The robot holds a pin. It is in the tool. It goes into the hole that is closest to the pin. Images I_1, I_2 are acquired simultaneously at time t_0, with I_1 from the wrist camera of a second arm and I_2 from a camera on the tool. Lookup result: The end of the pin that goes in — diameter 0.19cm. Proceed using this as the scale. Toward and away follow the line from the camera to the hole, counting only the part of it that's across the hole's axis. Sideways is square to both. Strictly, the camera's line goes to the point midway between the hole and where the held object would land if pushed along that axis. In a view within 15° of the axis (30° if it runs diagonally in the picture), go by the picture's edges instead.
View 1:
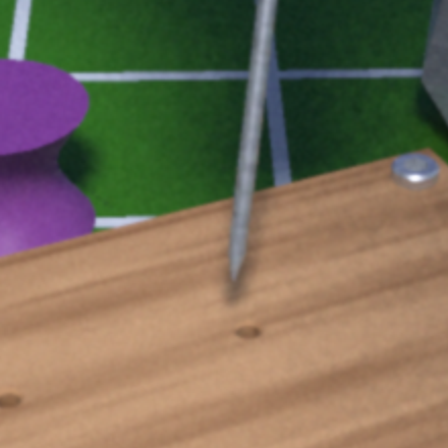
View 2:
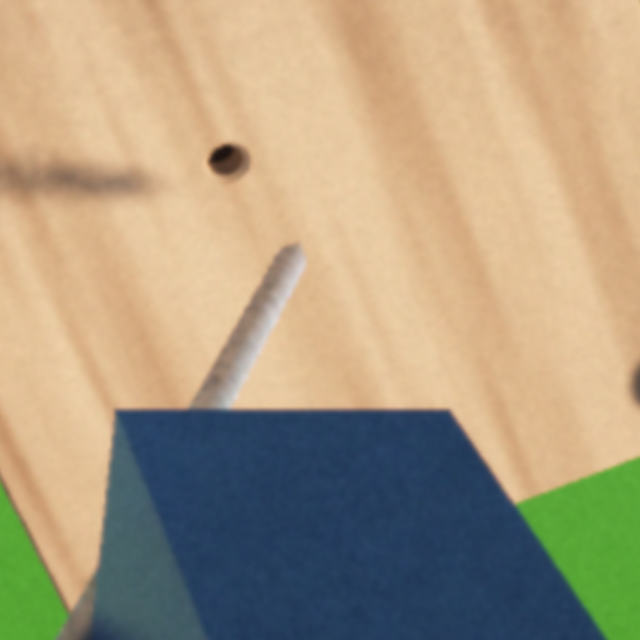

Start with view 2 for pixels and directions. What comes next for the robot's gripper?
Tilt the pin's tail end 20 deg right and 23 deg to the far side, pivoting on its tip. Shift the pin 1.2 mm left and 2.7 mm to the near side. Then push it straight in.
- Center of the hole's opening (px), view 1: (248, 329)
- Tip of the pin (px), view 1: (233, 280)
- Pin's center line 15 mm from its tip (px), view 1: (251, 133)
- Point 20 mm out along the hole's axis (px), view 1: (250, 170)
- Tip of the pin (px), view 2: (299, 243)
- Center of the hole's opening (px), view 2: (227, 163)
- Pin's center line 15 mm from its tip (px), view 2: (250, 332)
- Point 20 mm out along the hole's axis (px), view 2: (324, 320)
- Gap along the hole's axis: 8.3 mm
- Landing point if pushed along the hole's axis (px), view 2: (260, 183)
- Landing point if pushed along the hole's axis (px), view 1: (232, 343)
